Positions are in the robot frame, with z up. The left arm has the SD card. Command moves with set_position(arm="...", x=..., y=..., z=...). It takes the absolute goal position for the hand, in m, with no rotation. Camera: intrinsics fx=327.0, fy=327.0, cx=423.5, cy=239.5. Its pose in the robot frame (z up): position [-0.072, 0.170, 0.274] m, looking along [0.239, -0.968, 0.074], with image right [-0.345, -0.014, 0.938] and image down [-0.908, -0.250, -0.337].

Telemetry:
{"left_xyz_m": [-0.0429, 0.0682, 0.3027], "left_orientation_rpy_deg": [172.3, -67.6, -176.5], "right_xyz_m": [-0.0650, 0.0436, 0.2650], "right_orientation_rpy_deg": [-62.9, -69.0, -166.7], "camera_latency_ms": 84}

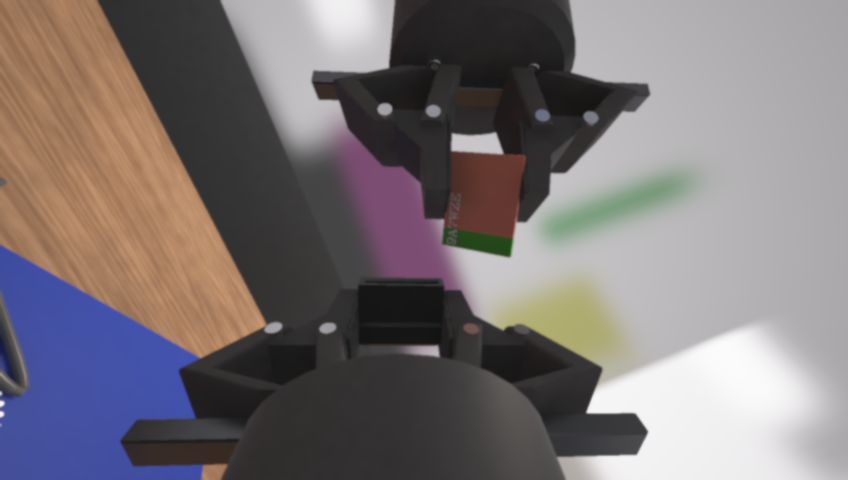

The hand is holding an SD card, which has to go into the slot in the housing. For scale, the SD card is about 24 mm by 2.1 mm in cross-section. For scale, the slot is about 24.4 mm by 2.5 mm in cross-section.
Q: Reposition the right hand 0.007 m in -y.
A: set_position(arm="right", x=-0.0650, y=0.0366, z=0.2650)

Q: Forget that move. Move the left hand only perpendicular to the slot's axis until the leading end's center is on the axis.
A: set_position(arm="left", x=-0.0341, y=0.0700, z=0.2796)
